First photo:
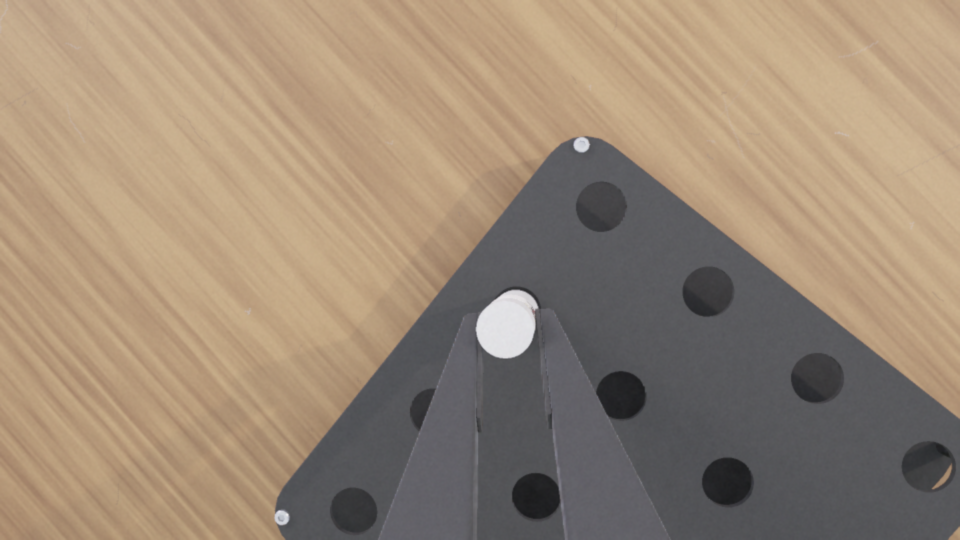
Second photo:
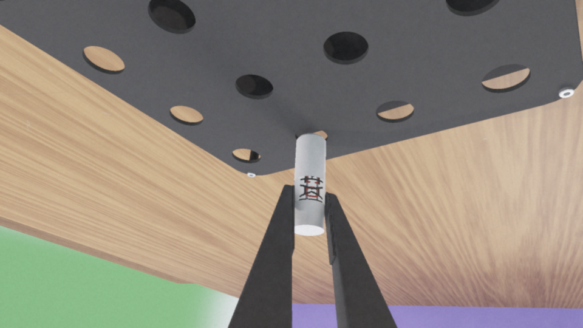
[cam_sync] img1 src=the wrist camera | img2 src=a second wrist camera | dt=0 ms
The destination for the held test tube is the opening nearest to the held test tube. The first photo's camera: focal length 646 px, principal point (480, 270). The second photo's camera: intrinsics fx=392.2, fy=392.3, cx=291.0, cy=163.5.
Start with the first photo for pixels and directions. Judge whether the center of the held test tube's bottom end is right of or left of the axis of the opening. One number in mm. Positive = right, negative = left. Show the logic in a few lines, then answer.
Tip at (516, 312), opening at (516, 311)
Gap along the axis ≈ 1.8 mm
Pushed straight in, it lands at (516, 311)
Its miss has a component of 0.2 px left
Scale that way ≈ 3.49 px/mm
Offset = 0.2 / 3.49 = 0.1 mm
=> -0.1

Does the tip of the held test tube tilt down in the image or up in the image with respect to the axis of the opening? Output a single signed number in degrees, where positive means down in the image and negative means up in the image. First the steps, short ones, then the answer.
Tip at (516, 312)
30 mm back along its center line: (508, 324)
If it were straight, that would be at (513, 323)
The difference has a component of 0.6 px down in the image
At about 4.19 px/mm, that's 0.6 / 4.19 = 0.1 mm
Its back end leans asin(0.1 / 30) = 0° that way
=> 0

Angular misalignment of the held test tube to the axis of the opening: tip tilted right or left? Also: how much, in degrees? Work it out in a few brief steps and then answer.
Tip at (516, 312)
30 mm back along its center line: (508, 324)
If it were straight, that would be at (513, 323)
The difference has a component of 4.8 px left
At about 4.2 px/mm, that's 4.8 / 4.2 = 1.1 mm
Its back end leans asin(1.1 / 30) = 2° that way, so its tip points right
=> Right, 2°

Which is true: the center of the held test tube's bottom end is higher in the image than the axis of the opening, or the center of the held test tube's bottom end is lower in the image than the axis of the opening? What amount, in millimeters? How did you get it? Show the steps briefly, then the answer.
Tip at (516, 312), opening at (516, 311)
Gap along the axis ≈ 1.8 mm
Pushed straight in, it lands at (516, 311)
Its miss has a component of 0.6 px down in the image
Scale that way ≈ 3.48 px/mm
Offset = 0.6 / 3.48 = 0.2 mm
=> Lower, 0.2 mm
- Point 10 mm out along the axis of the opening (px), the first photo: (515, 314)
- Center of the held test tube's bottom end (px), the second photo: (311, 140)
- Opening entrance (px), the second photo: (311, 137)
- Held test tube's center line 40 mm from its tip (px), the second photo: (307, 229)
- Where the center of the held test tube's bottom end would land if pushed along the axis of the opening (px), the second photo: (311, 136)
